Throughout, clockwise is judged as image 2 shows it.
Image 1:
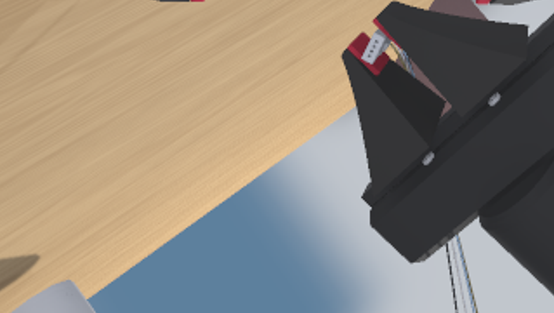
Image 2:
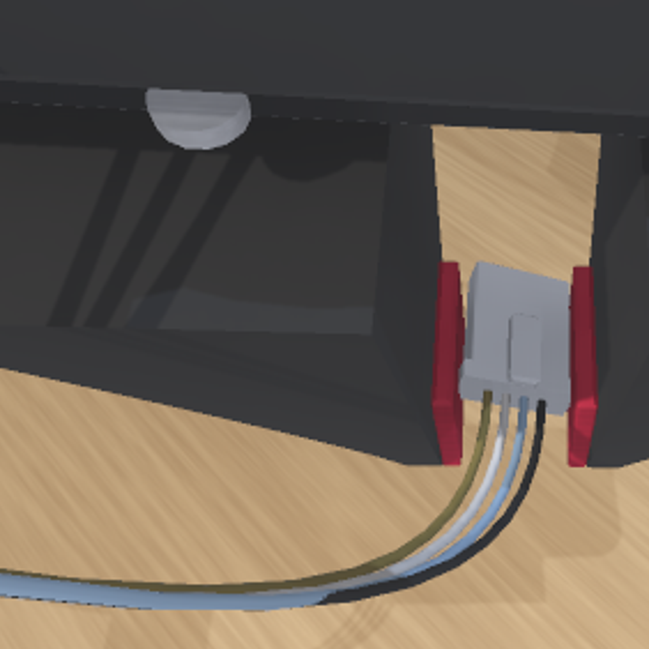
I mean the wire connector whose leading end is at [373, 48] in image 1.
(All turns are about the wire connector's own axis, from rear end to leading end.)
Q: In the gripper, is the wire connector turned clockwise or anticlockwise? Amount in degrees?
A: Clockwise, 16°

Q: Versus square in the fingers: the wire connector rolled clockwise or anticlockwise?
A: Clockwise
